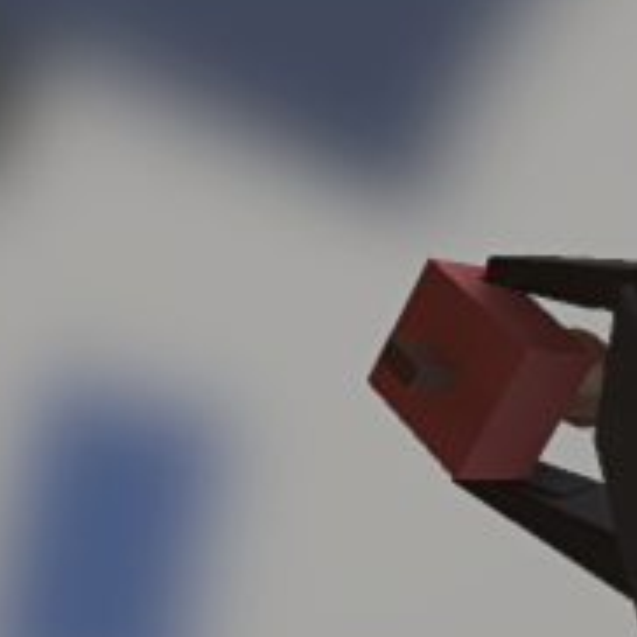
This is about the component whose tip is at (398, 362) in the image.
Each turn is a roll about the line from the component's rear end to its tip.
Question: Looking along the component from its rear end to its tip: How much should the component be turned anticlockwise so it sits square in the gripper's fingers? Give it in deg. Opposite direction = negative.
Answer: -19.6

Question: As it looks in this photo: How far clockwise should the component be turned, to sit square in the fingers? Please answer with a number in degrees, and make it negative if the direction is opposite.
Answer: -19.6
